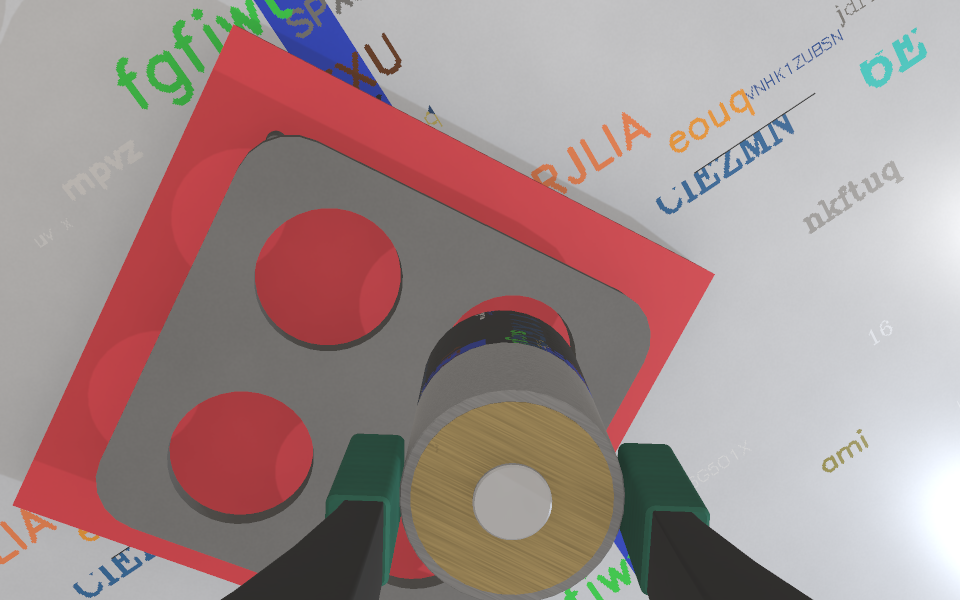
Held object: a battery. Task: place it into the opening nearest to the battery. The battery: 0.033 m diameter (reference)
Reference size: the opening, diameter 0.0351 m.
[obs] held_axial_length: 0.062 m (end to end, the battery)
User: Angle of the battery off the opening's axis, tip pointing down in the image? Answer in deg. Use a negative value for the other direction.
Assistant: 4

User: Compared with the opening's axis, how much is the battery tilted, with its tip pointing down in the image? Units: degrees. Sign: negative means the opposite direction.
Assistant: 4

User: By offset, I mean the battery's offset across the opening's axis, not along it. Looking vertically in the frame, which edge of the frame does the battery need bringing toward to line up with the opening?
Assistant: The bottom edge

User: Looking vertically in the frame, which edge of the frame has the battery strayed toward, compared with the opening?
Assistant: The top edge

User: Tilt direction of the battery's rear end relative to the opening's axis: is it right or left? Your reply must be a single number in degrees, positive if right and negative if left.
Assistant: -10

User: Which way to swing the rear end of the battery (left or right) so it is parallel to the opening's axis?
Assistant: Right
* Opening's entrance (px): [508, 362]
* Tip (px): [501, 387]
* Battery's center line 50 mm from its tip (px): [509, 473]
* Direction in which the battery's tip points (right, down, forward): [0.00, -0.18, 0.98]
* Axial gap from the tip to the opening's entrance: 41.8 mm
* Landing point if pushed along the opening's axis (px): [467, 331]
